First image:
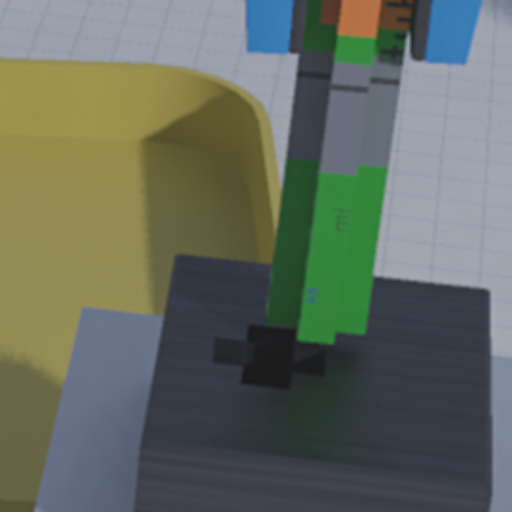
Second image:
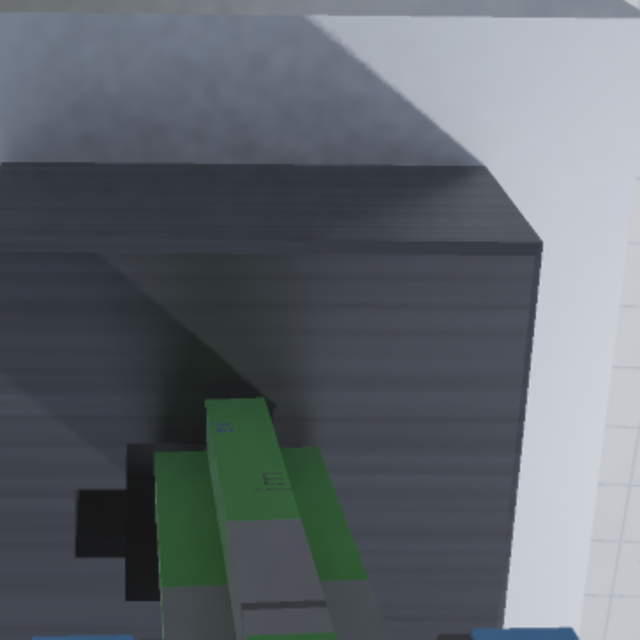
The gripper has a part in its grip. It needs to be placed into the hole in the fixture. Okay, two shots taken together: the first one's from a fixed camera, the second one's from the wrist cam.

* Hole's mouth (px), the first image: (268, 356)
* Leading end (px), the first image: (315, 322)
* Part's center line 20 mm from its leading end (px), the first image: (332, 192)
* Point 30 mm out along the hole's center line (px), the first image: (291, 172)
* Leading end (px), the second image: (236, 477)
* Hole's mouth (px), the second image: (165, 524)
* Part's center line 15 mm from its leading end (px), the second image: (252, 552)
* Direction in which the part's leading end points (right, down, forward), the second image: [-0.02, -0.16, 0.99]
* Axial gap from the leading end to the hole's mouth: 2.7 mm
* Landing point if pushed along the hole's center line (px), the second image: (234, 461)
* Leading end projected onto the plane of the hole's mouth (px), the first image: (313, 338)

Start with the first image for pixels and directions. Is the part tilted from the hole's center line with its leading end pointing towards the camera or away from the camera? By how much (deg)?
9° towards

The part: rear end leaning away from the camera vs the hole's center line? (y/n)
Yes

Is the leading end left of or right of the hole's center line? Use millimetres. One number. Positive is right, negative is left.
5.8

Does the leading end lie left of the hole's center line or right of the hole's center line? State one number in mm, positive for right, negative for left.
5.8

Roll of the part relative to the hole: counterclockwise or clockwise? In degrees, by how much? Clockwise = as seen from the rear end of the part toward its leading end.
2° counterclockwise

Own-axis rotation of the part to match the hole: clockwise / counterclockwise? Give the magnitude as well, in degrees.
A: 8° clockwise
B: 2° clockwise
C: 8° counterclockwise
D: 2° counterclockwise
B

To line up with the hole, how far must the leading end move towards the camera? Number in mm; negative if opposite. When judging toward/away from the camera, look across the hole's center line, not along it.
6.3

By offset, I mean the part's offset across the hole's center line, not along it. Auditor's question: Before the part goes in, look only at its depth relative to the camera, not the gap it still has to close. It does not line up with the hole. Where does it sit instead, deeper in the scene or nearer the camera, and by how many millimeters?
Deeper in the scene, 6.3 mm

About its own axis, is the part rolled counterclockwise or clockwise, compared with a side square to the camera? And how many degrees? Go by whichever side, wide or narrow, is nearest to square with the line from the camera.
4° counterclockwise
